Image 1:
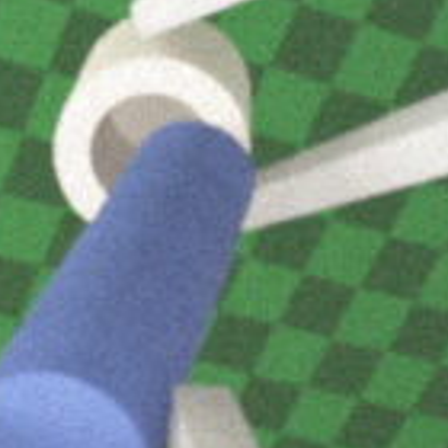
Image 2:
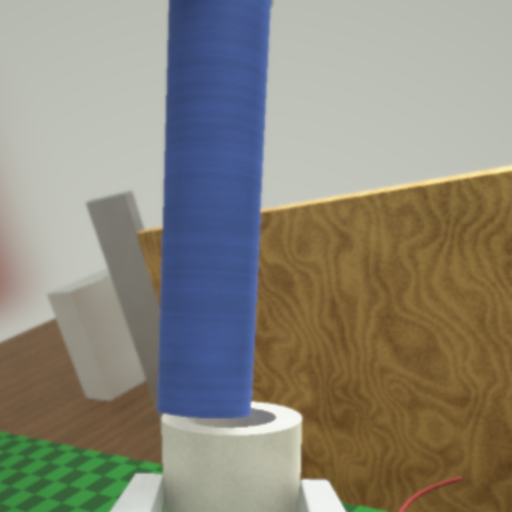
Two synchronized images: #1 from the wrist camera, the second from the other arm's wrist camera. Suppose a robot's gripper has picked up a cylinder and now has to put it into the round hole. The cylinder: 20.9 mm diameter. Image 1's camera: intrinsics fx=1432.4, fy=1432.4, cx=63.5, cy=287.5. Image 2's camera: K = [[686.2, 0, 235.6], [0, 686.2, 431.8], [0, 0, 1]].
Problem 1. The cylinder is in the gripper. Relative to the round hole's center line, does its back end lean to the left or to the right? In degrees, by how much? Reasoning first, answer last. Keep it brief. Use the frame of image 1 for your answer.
Tip at (192, 180)
50 mm back along its center line: (135, 293)
If it were straight, that would be at (177, 296)
The difference has a component of 41.9 px to the left
At about 7.51 px/mm, that's 41.9 / 7.51 = 5.6 mm
Its back end leans asin(5.6 / 50) = 6° that way, so its tip points to the right
Answer: 6° left

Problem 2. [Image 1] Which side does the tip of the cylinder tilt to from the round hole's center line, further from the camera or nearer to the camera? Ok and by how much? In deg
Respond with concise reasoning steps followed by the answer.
If it were straight, the cylinder would be seen about 18° from end-on
It's seen about 20° from end-on
Its back end leans 20 - 18 = 2° further from the camera, so its tip points nearer to the camera
Answer: 2° nearer

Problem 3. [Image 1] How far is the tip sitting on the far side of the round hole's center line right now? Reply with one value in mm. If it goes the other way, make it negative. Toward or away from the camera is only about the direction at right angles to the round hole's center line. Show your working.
Image 1: tip at (192, 180), round hole at (151, 154)
Image 2: tip at (204, 411), round hole at (231, 416)
Let g be the gap along the axis, d the offset away from image 1's camera, and s the offset to the right in image 1
s ≈ 7.4 mm
In image 1 it looks 2.8 mm out along the axis: 0.3 g + 0.95 d - 0.05 s = 2.8
In image 2 it looks 1.1 mm out along the axis: 0.97 g + 0.12 d - 0.2 s = 1.1
Solving: g = 2.3 mm, d = 2.6 mm
Answer: 2.6
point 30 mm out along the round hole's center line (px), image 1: (138, 213)
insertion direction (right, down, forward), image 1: [0.12, -0.38, 0.92]
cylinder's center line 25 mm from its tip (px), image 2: (208, 298)
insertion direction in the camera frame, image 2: [0.00, 0.97, 0.26]
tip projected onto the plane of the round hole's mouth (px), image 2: (204, 421)
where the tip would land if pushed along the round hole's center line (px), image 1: (192, 176)

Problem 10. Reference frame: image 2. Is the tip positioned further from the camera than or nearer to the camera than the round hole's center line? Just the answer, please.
nearer

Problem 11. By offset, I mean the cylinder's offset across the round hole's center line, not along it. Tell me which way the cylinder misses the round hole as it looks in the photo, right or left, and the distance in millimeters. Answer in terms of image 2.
Left, 6.2 millimeters

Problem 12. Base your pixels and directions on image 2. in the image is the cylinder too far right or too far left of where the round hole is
too far left
